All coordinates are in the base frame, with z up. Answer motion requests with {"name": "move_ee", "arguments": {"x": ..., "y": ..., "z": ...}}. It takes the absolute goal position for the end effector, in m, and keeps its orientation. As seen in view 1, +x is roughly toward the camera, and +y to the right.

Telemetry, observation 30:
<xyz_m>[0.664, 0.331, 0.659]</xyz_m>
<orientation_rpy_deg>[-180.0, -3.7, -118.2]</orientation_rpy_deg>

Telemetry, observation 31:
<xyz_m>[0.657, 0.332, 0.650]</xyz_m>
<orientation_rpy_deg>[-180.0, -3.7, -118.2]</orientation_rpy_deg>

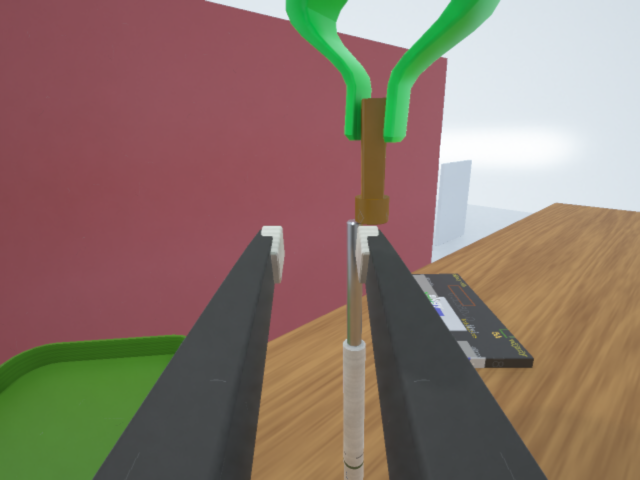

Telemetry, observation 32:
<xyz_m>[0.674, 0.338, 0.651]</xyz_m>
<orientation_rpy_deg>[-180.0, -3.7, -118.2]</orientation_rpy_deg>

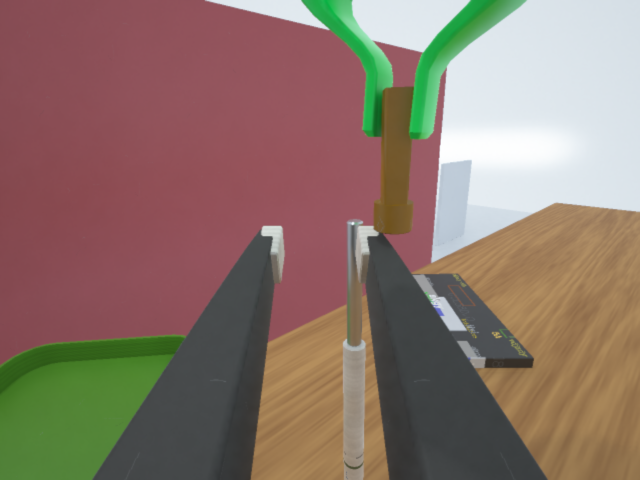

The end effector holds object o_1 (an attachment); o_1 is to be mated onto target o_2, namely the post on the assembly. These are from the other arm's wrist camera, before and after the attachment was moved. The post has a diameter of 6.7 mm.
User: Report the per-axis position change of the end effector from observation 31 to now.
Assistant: [0.017, 0.006, 0.001]
